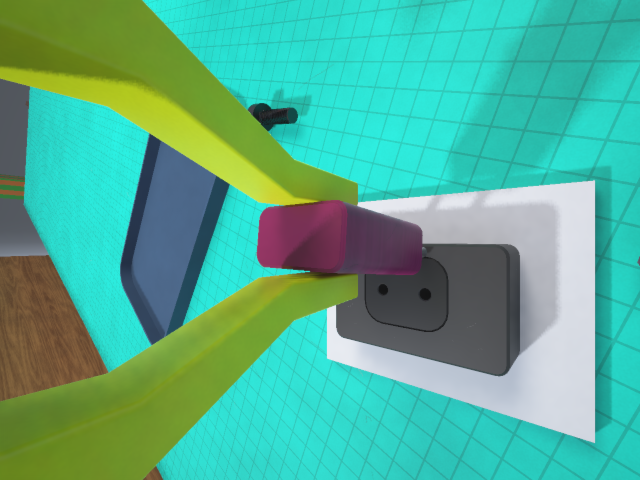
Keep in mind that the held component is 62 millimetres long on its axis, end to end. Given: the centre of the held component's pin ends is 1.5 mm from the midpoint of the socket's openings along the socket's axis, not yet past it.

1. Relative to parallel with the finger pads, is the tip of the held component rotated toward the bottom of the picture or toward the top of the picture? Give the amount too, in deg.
Down, 5°
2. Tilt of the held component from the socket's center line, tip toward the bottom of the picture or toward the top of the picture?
Down
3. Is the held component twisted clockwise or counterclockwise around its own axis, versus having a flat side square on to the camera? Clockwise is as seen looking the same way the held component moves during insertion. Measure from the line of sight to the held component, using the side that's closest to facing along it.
Counterclockwise
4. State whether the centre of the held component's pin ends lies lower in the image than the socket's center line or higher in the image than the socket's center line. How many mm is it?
Higher, 16.6 mm
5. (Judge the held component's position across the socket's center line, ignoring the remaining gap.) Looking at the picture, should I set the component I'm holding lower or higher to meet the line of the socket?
lower
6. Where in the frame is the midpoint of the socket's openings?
(402, 291)
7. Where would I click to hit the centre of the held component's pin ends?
(400, 251)
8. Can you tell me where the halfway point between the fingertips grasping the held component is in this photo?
(338, 240)
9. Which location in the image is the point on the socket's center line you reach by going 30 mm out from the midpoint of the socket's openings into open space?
(363, 302)
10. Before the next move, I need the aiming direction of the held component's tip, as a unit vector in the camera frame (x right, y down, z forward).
[0.65, 0.09, 0.75]
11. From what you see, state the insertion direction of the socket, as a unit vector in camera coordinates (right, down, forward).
[0.65, 0.00, 0.76]
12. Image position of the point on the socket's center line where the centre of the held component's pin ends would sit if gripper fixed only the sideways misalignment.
(401, 292)
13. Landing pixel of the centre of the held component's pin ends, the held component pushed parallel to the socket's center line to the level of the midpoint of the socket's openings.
(401, 251)
